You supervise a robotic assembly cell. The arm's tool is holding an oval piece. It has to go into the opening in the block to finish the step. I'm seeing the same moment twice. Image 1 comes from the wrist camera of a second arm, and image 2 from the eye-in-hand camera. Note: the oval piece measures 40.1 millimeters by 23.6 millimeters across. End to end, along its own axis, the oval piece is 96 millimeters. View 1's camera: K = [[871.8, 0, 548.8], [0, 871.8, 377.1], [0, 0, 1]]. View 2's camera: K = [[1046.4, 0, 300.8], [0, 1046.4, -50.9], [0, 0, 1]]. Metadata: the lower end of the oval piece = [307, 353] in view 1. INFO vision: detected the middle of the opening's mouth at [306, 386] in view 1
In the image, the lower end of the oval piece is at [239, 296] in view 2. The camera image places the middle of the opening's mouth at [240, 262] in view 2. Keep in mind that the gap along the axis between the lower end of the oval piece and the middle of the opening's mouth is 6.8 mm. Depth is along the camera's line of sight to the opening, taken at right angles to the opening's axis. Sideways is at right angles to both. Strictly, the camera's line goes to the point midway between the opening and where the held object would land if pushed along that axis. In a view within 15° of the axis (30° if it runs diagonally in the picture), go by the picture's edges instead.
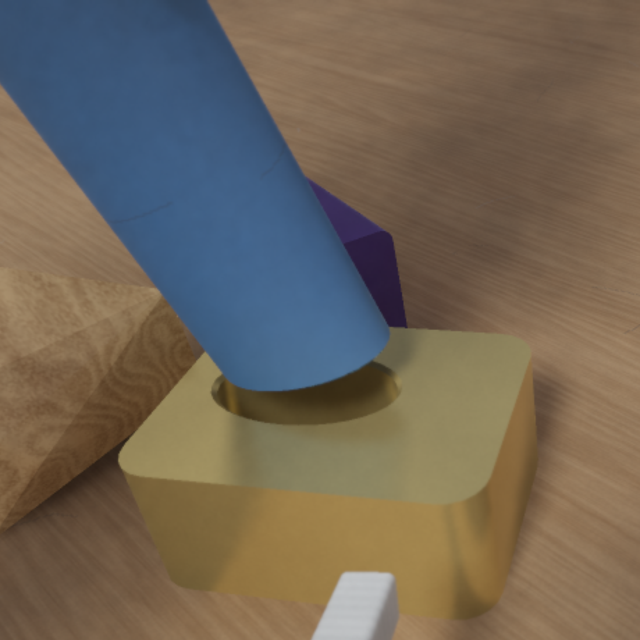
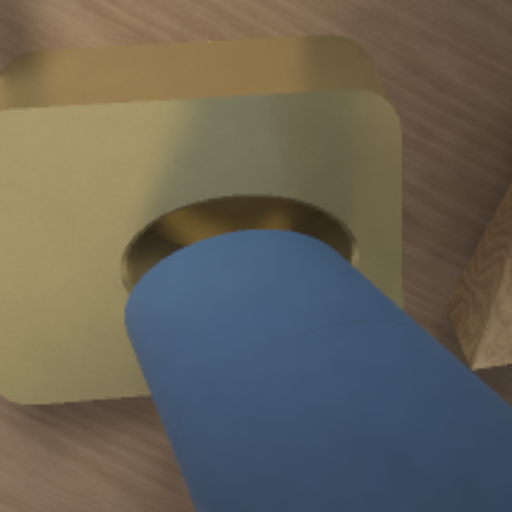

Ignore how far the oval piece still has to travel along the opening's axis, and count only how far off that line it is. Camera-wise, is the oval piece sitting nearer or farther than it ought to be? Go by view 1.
farther

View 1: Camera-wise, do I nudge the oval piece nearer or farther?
nearer
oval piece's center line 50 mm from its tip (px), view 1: [174, 153]
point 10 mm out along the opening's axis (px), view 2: [243, 292]

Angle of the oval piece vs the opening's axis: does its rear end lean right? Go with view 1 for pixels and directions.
no
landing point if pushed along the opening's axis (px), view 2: [237, 276]

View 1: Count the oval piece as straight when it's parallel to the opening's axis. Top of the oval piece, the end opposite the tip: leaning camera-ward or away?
Camera-ward

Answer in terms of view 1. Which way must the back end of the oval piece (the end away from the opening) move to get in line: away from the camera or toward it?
Away from the camera
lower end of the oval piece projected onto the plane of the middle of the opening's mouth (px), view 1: [313, 379]

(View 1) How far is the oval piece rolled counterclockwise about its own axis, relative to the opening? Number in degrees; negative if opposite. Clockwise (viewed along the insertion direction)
0
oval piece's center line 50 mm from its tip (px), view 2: [335, 429]
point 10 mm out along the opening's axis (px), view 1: [296, 348]
